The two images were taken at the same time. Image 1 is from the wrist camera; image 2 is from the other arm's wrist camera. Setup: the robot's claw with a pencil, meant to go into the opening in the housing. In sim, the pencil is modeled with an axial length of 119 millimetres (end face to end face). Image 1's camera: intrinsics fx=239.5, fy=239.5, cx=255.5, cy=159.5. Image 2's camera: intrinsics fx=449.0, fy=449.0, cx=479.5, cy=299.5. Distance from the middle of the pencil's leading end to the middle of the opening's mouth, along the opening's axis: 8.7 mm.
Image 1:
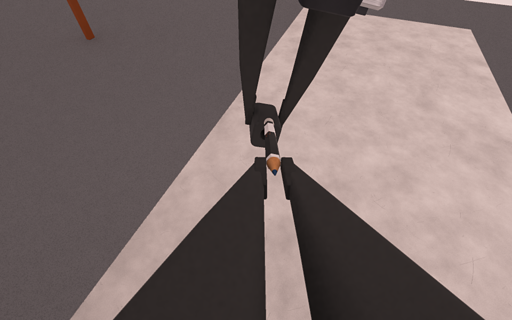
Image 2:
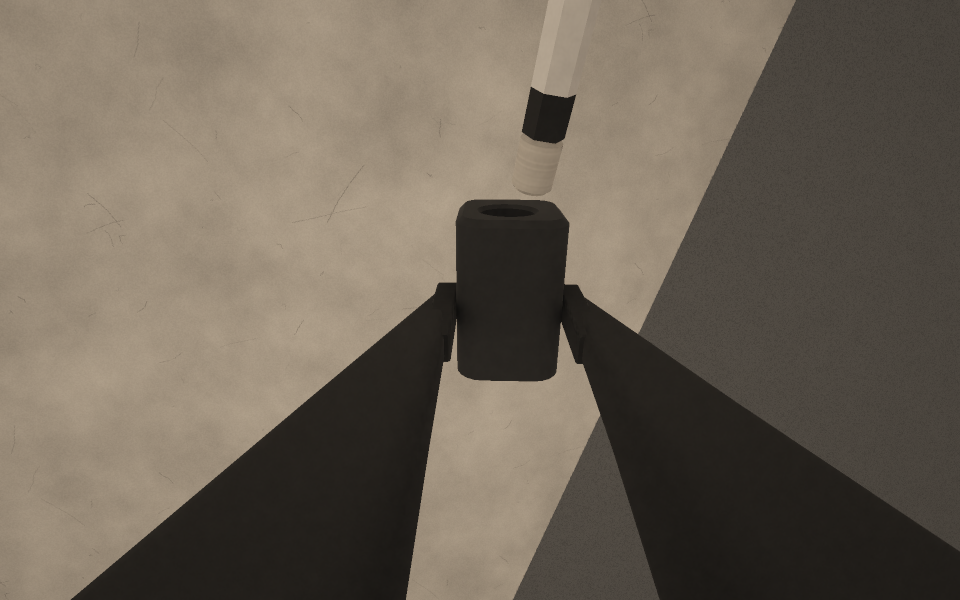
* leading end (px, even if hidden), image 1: (268, 122)
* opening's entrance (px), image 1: (267, 134)
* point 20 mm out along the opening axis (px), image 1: (269, 146)
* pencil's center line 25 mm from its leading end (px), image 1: (269, 128)
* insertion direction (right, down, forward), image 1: [-0.06, -0.62, 0.78]
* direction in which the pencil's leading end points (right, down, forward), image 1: [0.02, -0.36, 0.93]
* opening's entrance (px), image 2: (507, 210)
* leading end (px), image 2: (530, 188)
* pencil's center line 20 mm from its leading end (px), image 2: (552, 93)
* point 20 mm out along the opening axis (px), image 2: (510, 130)
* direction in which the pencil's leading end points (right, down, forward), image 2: [-0.15, 0.77, 0.62]
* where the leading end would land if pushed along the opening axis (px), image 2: (528, 227)
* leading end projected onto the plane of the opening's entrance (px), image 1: (267, 118)
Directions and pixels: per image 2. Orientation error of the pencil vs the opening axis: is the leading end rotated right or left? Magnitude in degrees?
9 degrees left
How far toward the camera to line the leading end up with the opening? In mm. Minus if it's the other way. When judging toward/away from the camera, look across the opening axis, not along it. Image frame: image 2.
-18.8
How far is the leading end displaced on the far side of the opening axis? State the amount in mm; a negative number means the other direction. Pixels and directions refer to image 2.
-18.8
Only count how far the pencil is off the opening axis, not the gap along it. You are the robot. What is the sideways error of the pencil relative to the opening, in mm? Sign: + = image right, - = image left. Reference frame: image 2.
+5.3 mm
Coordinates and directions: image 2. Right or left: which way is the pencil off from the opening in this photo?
It's off to the right.
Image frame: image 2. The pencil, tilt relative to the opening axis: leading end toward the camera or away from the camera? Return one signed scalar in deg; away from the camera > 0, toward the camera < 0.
15
